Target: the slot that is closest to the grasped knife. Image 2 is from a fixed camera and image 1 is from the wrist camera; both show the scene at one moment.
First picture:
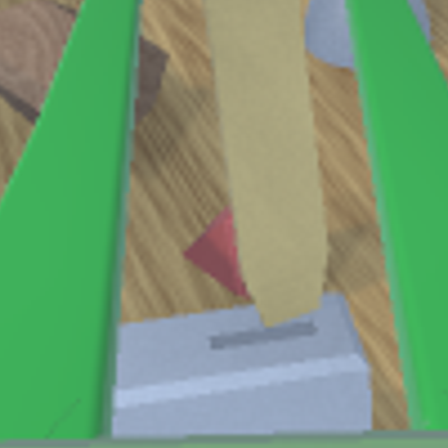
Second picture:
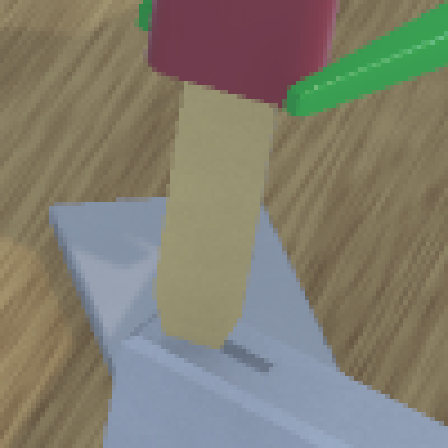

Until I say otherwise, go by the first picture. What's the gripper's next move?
Swing the grasped knife's tail end 4° right and 8° toward the camera, pivoting on its leading end. Roll it 17° clockwise, as seen from its tail end. Shift the grasped knife 0.0039 m left and 0.0029 m toward the camera. Then push it straight in.
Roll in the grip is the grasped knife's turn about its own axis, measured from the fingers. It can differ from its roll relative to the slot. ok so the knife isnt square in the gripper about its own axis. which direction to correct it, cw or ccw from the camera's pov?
cw
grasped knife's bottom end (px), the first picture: (292, 317)
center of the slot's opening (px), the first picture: (262, 335)
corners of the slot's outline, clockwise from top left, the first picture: (208, 336), (312, 320), (317, 334), (211, 350)
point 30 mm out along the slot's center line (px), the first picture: (250, 134)
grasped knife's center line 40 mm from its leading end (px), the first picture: (254, 26)
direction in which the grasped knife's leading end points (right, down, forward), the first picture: [0.13, 0.95, 0.28]
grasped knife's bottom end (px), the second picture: (192, 341)
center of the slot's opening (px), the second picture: (227, 347)
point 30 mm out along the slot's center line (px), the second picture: (263, 171)
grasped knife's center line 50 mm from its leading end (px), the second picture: (233, 76)
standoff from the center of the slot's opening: 0.0002 m
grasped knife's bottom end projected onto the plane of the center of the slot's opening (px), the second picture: (191, 342)
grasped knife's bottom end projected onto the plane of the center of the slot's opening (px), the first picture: (292, 318)
